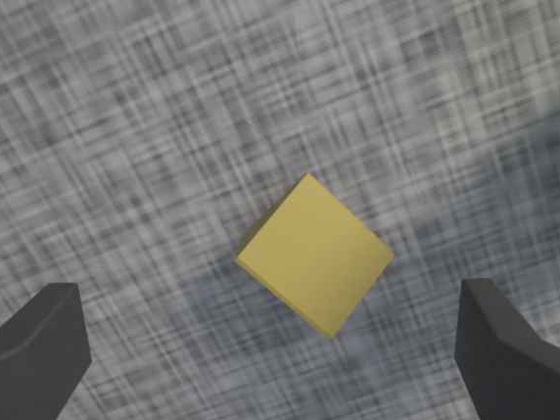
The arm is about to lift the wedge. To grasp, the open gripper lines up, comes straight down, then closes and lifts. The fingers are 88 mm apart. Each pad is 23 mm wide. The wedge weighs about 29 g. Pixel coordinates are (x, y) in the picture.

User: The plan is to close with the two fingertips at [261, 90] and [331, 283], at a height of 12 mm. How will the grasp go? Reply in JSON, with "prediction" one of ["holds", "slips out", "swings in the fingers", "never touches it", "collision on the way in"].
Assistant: {"prediction": "collision on the way in"}
